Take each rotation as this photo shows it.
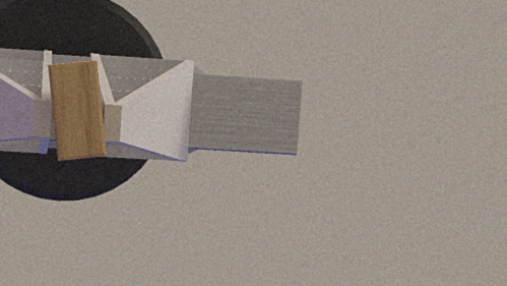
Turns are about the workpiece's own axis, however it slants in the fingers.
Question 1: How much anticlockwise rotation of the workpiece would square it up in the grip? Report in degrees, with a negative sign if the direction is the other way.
-9
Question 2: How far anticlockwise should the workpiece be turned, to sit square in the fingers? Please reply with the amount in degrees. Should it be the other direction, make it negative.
-9
